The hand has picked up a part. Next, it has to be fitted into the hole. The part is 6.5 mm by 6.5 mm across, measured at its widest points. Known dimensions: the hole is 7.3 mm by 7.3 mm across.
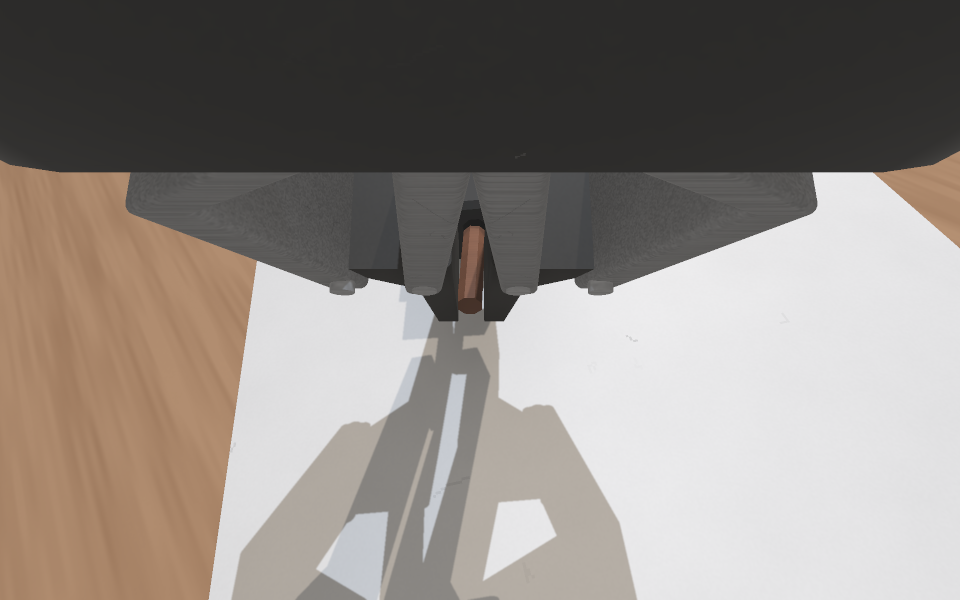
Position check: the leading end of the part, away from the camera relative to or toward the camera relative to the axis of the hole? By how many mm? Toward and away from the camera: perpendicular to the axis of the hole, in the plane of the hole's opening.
toward, 1 mm
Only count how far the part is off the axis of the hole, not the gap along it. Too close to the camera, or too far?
Too close.
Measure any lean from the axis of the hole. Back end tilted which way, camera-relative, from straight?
Toward the camera.
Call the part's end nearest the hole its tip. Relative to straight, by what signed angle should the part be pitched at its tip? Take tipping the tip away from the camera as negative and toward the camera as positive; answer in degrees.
+3°
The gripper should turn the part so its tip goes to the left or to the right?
So the tip goes to the left.
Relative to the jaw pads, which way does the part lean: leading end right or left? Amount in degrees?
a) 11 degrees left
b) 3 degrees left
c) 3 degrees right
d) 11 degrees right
c
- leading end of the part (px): (474, 234)
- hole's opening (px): (475, 228)
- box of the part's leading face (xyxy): [463, 225, 485, 242]
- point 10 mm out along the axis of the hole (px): (475, 251)
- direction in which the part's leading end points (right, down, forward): [0.05, -0.76, 0.64]
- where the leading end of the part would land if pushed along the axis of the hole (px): (474, 226)
